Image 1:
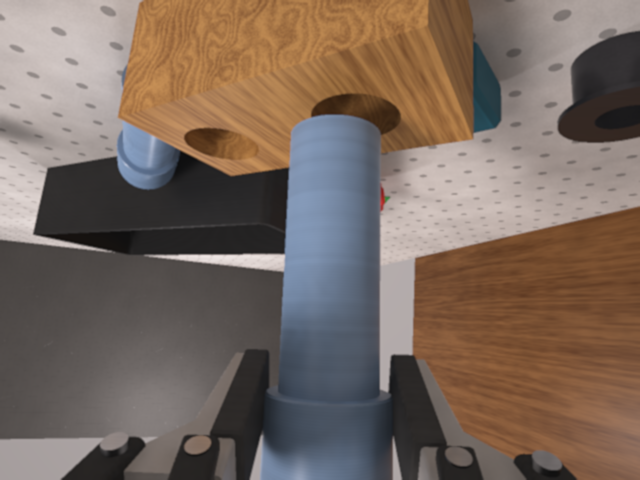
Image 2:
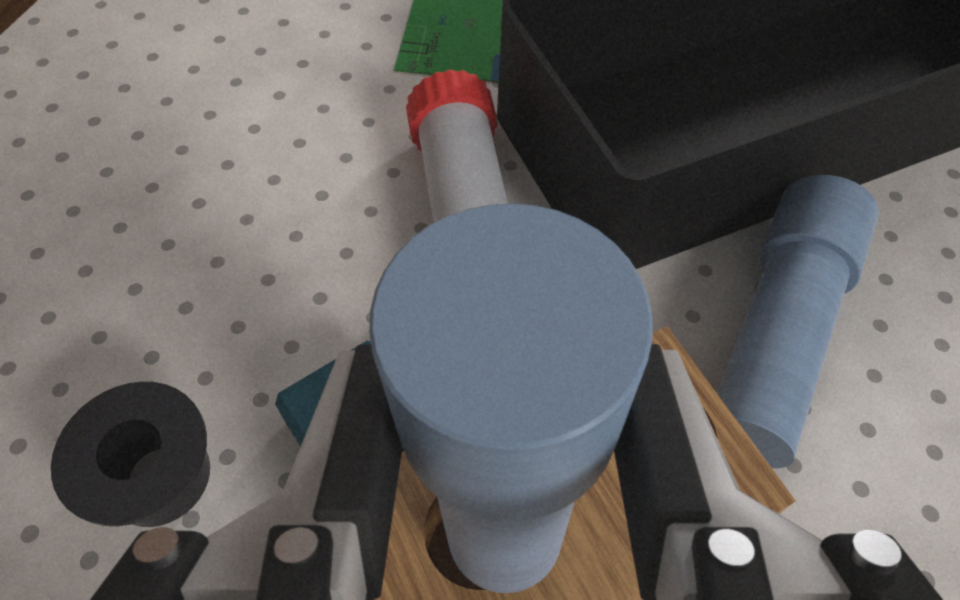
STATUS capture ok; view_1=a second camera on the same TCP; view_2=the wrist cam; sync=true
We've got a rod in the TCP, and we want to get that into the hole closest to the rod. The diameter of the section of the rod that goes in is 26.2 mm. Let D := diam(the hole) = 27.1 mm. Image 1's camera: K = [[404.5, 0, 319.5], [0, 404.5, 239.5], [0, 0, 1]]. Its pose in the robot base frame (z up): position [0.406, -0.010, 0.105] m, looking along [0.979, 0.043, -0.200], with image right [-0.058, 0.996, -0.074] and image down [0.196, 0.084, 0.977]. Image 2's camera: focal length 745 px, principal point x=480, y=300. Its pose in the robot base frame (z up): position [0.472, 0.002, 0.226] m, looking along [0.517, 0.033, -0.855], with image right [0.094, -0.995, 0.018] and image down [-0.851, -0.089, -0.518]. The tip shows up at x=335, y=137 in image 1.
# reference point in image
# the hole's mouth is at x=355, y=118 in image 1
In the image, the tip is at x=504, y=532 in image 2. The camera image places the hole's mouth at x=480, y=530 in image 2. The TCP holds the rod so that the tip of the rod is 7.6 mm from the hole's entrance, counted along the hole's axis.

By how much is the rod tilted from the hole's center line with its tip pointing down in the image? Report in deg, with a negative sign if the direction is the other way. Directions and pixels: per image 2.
0.2

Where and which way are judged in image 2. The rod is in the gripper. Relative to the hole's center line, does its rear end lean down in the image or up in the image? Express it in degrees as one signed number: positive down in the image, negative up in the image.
-0.2

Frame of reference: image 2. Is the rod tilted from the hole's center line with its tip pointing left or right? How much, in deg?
right, 2.3°

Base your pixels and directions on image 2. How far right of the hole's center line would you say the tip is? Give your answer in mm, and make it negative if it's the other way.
5.5

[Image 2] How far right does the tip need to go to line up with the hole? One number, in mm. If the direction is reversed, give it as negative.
-5.5

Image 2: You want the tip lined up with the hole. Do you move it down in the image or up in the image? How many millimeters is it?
up, 2.4 mm
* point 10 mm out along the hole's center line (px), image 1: x=353, y=149
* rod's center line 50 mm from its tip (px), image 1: x=330, y=310
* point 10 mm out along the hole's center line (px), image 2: x=480, y=519
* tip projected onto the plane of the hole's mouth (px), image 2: x=503, y=540
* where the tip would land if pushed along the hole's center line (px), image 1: x=337, y=113

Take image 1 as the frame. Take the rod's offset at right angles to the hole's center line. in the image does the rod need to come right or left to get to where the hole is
right

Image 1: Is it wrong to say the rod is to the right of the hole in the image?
Yes
